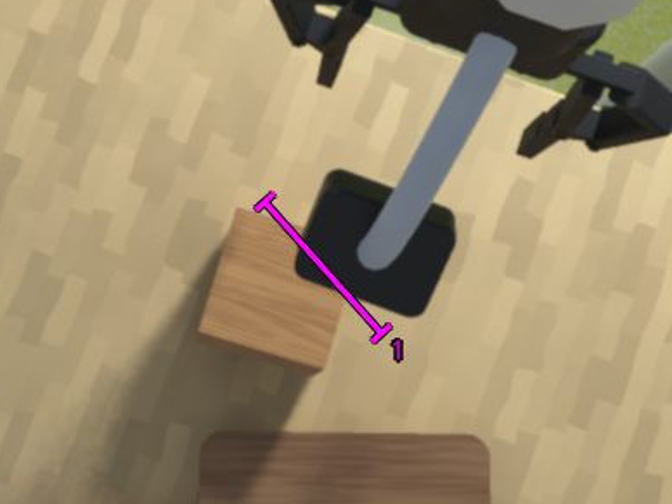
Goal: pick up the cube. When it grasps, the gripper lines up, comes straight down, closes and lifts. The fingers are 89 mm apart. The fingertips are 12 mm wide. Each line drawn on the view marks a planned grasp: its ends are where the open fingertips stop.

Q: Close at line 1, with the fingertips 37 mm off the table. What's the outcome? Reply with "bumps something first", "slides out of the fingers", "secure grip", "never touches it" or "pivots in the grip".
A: slides out of the fingers
